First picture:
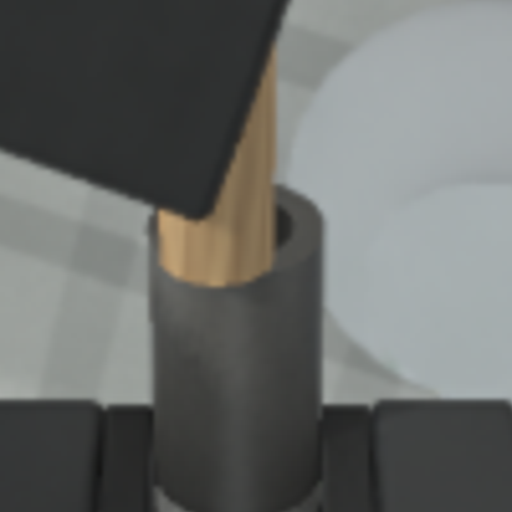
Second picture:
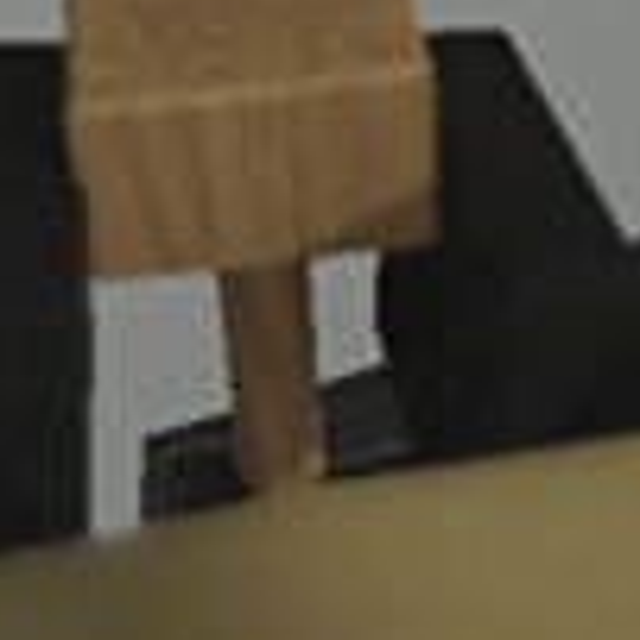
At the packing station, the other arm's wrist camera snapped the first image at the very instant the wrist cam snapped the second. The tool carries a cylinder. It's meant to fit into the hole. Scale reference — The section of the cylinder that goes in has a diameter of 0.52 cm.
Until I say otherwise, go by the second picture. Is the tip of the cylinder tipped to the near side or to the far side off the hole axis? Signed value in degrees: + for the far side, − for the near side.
0.7

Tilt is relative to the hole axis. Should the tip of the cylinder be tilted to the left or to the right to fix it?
The tip should be tilted to the left.

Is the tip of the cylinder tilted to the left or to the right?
The tip is tilted to the right.

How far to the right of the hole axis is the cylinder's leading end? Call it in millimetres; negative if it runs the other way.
4.5

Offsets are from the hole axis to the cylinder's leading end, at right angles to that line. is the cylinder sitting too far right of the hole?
yes
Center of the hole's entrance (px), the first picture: (236, 226)
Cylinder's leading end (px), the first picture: (217, 256)
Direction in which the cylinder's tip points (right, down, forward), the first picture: [0.00, 0.86, 0.51]
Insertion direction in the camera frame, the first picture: [0.00, 0.83, 0.56]
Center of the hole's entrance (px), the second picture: (208, 483)
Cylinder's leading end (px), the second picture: (281, 464)
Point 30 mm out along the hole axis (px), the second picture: (199, 150)
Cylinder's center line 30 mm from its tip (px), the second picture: (249, 131)
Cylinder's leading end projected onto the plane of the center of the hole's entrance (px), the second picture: (281, 476)
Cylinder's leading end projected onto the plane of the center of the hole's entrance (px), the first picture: (217, 279)
